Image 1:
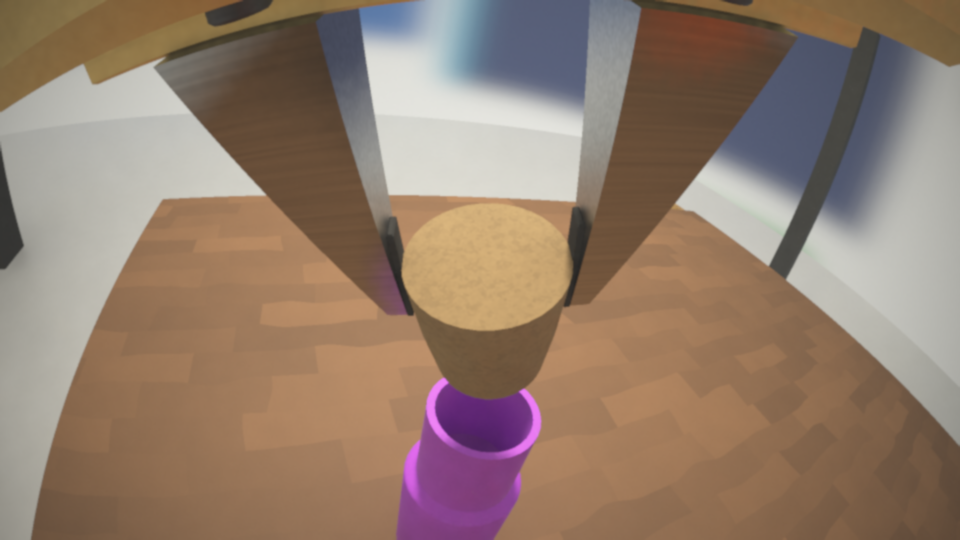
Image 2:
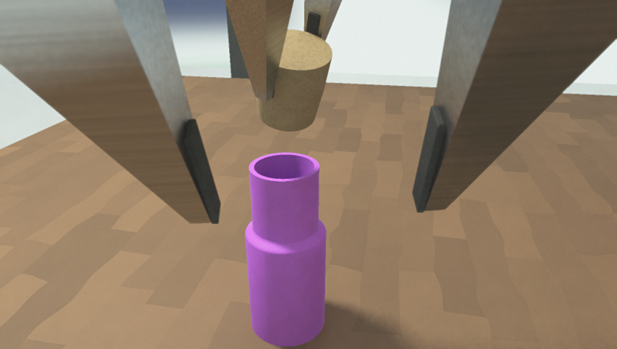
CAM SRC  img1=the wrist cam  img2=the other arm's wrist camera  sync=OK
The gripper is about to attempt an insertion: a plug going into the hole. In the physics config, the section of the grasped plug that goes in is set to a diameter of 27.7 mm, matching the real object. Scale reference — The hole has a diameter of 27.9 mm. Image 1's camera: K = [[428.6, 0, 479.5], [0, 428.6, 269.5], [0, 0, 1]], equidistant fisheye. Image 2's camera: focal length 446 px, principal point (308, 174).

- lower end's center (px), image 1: (490, 350)
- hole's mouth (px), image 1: (484, 411)
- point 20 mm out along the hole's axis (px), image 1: (501, 360)
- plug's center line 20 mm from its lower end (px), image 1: (488, 295)
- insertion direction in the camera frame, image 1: [-0.19, 0.84, 0.51]
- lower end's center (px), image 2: (286, 112)
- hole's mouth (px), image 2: (284, 166)
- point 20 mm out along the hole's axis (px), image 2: (283, 124)
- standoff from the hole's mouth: 27.5 mm
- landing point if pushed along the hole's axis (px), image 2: (287, 171)
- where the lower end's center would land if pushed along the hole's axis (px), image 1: (468, 423)

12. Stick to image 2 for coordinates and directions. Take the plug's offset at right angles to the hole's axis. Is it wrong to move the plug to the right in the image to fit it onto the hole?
Yes

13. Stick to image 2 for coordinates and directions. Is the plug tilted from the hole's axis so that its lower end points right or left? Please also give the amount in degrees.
left, 6.2°

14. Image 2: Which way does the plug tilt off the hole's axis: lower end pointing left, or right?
left

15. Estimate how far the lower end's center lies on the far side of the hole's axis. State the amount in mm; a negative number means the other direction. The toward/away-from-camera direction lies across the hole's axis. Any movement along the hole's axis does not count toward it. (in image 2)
-6.6

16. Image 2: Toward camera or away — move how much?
6.6 mm away from the camera.

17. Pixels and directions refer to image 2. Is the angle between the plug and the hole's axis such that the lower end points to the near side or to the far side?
far side
